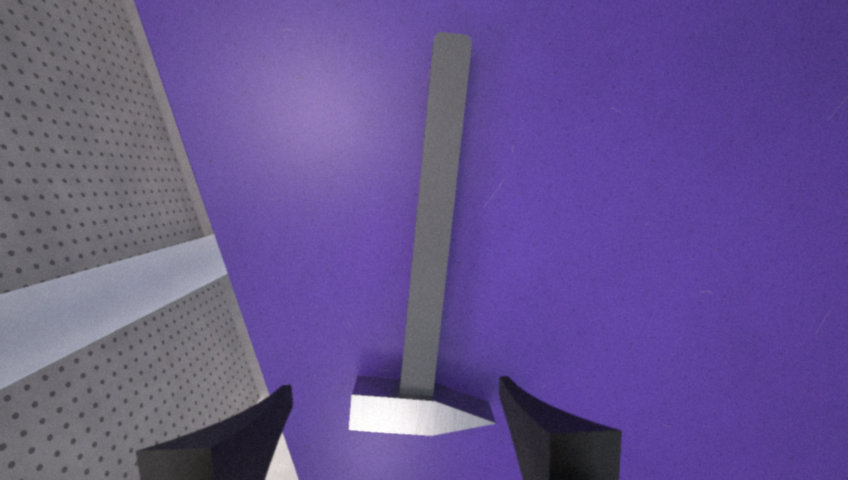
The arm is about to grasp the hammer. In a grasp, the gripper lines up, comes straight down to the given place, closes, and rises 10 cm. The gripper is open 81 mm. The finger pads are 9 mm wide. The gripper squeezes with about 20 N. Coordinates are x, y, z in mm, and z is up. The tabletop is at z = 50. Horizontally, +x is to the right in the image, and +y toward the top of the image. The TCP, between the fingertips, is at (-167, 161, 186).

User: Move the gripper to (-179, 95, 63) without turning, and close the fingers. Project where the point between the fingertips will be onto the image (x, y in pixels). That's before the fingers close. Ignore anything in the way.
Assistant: (388, 382)

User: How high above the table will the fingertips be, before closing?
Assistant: 13 mm

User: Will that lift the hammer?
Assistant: Yes.

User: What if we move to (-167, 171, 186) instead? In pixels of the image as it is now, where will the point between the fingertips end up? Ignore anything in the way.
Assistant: (396, 366)

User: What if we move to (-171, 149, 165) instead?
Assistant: (389, 388)

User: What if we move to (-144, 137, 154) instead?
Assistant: (446, 398)
